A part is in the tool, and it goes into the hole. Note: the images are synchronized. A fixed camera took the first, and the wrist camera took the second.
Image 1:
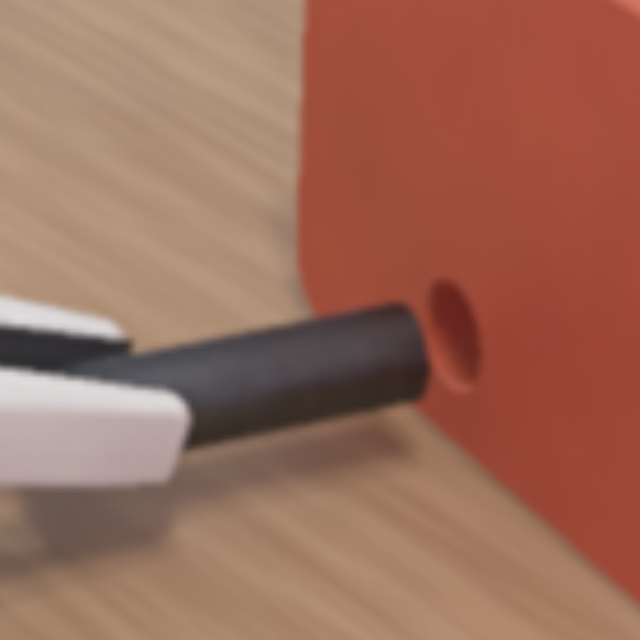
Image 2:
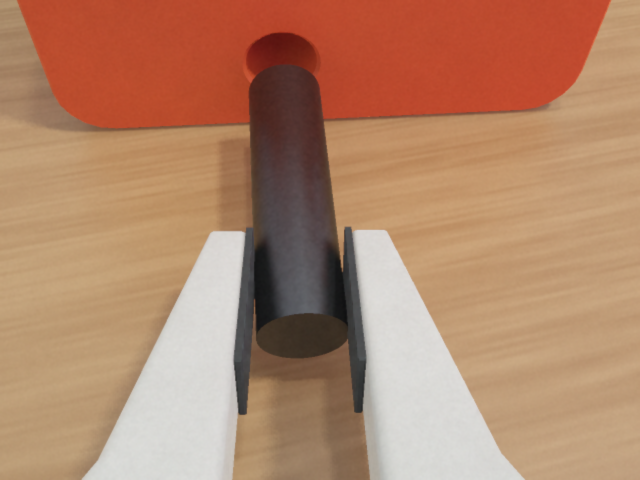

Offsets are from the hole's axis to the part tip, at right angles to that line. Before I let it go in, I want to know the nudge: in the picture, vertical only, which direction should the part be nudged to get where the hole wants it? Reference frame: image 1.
Up

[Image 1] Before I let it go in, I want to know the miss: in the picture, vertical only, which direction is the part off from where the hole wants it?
Down
